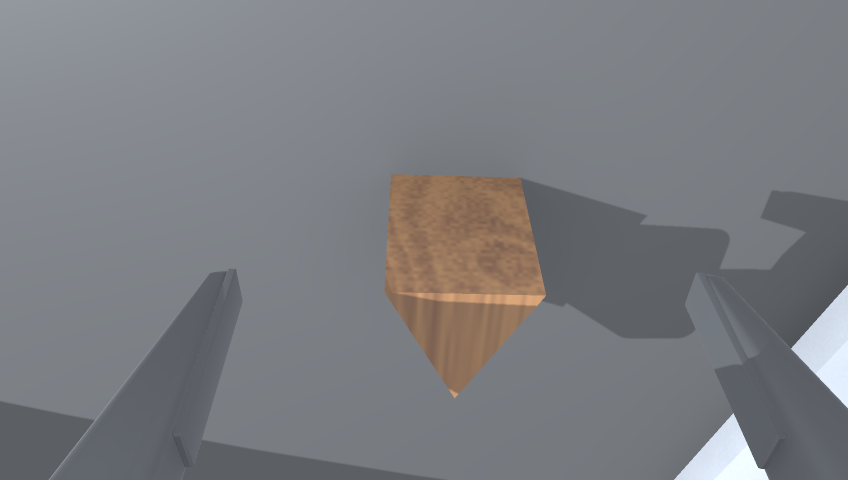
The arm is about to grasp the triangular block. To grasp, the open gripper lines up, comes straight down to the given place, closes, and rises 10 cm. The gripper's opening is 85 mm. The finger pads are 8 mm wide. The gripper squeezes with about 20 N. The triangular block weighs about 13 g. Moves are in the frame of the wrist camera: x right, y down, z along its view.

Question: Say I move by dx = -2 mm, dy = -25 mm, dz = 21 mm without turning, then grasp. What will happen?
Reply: The fingers miss it, and close on air.

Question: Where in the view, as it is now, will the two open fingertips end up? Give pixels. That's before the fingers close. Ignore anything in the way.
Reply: (256, 162) and (641, 166)

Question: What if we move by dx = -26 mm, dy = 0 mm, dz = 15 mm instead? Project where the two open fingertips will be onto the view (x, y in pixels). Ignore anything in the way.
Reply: (134, 279) and (537, 282)

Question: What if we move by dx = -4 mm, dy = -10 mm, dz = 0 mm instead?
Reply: (217, 230) and (667, 234)

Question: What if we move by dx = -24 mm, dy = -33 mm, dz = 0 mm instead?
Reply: (109, 108) and (560, 113)

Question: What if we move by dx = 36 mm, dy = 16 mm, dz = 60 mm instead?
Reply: (428, 328) and (732, 330)

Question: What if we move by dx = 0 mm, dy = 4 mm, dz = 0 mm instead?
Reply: (239, 304) and (689, 307)

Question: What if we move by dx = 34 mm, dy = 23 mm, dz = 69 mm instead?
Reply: (423, 348) and (712, 350)

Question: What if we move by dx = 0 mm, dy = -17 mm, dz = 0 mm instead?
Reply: (239, 195) and (689, 200)

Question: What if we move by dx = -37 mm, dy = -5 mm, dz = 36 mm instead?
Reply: (127, 252) and (478, 255)
